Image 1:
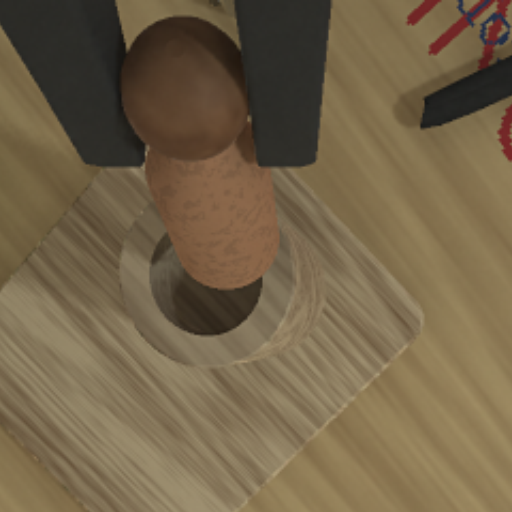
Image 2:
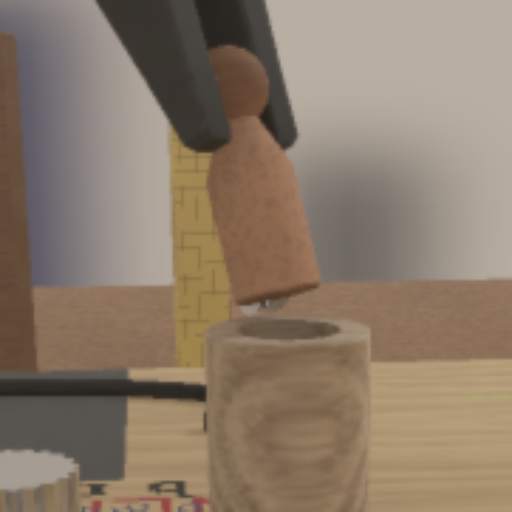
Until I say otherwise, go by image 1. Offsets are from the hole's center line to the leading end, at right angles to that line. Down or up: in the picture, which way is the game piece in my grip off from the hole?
up
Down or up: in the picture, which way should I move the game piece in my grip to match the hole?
down
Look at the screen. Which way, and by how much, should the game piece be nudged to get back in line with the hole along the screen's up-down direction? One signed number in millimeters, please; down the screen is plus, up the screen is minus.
+4.8 mm
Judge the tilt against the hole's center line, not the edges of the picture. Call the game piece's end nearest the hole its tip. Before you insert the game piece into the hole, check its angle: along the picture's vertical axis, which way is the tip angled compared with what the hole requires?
Down
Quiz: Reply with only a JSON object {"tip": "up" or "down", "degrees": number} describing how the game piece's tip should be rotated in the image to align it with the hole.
{"tip": "up", "degrees": 19}
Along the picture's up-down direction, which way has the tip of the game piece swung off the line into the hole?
Downward
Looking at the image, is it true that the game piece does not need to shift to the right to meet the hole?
Yes
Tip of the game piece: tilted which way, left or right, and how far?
5° to the left
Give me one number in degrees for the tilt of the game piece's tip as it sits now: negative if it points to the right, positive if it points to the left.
+5°
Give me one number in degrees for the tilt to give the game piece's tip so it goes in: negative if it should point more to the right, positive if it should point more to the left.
-5°
